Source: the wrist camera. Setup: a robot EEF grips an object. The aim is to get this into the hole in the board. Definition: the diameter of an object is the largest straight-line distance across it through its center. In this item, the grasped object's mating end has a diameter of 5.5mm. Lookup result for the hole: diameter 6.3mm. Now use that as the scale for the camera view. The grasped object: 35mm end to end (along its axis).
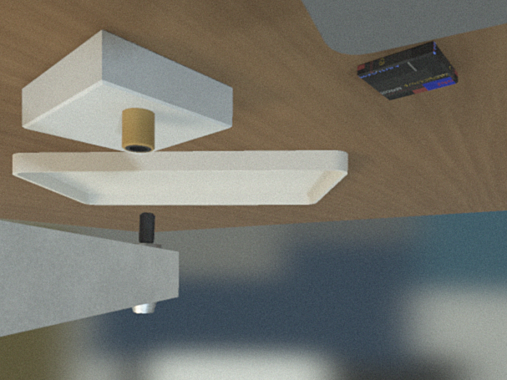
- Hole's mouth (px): [138, 148]
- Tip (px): [147, 213]
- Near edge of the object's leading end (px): [147, 212]
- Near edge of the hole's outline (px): [138, 146]
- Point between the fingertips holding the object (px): [156, 273]
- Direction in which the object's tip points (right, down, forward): [0.04, -1.00, 0.00]
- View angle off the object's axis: 83 degrees
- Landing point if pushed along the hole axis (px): [147, 152]
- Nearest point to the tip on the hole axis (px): [138, 211]

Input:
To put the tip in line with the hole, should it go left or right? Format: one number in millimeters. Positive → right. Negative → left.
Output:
-3.3

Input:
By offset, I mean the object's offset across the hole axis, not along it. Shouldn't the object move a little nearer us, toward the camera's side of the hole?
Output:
Yes

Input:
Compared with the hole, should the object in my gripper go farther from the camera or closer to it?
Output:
It should go closer to the camera.

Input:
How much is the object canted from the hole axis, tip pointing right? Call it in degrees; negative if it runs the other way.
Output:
2

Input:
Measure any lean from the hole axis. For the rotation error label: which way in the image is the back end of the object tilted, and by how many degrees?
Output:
Left, 2°
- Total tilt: 2 degrees
